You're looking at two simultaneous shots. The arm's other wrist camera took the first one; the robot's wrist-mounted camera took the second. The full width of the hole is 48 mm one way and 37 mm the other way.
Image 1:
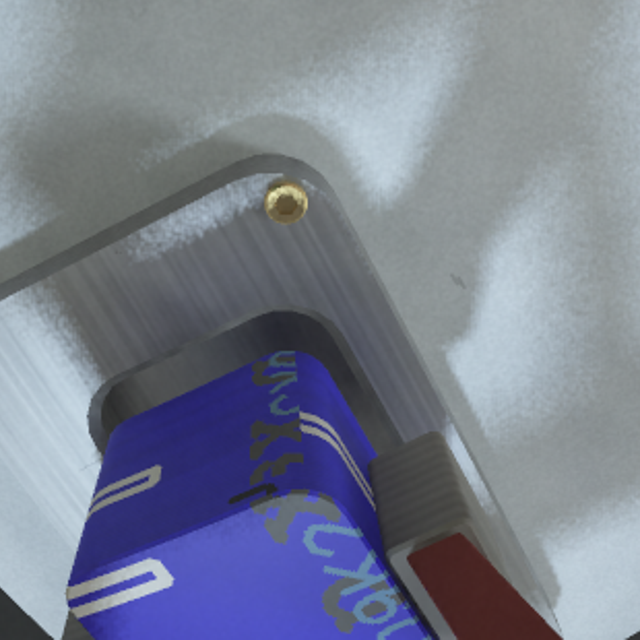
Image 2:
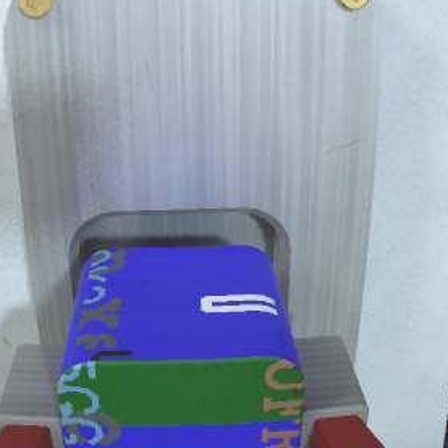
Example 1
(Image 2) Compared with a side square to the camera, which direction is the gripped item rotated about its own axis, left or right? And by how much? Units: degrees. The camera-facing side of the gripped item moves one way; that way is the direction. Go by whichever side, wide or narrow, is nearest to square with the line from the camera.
0°

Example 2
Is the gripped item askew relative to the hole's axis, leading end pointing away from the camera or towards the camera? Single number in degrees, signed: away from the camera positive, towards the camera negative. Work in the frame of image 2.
0

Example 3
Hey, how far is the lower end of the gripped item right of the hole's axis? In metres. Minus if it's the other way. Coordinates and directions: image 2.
-0.0005
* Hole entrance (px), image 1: (269, 478)
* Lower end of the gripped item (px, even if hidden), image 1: (273, 504)
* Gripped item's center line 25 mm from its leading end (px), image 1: (276, 624)
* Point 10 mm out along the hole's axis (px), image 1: (270, 519)
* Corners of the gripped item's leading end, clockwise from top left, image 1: (95, 434), (305, 338), (436, 558), (247, 634)
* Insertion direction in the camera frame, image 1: [-0.01, -0.23, 0.97]
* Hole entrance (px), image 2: (181, 328)
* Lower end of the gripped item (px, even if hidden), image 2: (179, 349)
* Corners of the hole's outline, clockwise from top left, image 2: (74, 220), (283, 214), (272, 414), (95, 419)
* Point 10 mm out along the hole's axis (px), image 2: (183, 360)
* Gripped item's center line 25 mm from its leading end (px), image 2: (182, 443)
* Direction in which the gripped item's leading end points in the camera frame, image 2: [-0.02, -0.22, 0.97]
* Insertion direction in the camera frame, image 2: [-0.02, -0.22, 0.97]
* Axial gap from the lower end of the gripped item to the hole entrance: 0.0068 m
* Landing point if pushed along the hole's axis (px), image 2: (178, 328)
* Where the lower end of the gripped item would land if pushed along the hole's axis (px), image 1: (273, 477)

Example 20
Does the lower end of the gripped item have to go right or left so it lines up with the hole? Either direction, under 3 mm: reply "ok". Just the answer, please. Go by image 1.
ok
